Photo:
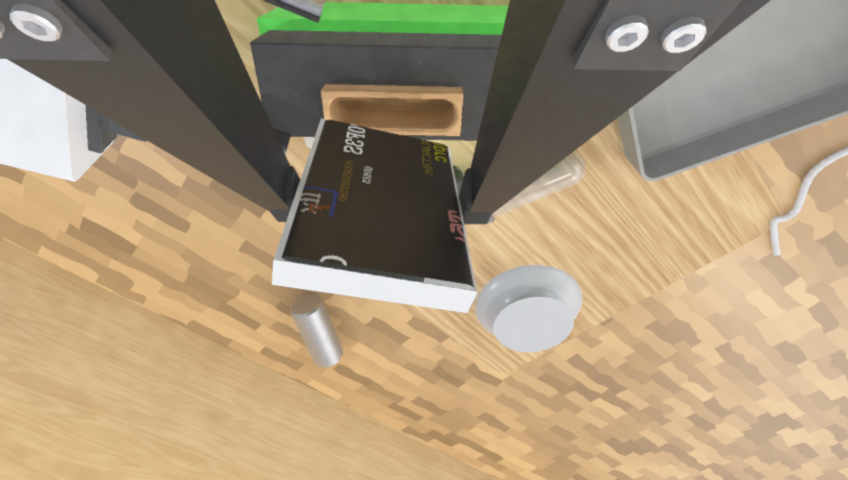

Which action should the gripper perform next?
Tilt the gripped piece's tail end 4° left and 3° to the near side, pivoting on its tip. Roll it 13° counterclockwise, as seen from its tail end. Move the gripped piece 4 mm to the near side. Then slide it straight in.

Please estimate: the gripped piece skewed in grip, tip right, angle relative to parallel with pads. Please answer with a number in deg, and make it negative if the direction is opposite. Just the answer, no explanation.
-2

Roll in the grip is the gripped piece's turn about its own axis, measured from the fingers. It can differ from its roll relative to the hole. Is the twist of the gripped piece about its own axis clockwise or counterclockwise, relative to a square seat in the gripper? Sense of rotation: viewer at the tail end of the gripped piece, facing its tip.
clockwise

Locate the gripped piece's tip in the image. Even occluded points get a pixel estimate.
[385, 142]

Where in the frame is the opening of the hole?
[392, 114]

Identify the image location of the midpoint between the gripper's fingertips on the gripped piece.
[383, 207]

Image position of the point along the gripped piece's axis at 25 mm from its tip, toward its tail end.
[384, 170]

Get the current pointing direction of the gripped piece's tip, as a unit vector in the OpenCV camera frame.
[-0.03, -0.63, 0.77]

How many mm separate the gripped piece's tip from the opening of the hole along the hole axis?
26 mm

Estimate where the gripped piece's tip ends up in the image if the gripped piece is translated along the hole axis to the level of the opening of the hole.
[390, 121]

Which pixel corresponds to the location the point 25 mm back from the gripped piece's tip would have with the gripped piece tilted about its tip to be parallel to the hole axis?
[380, 167]
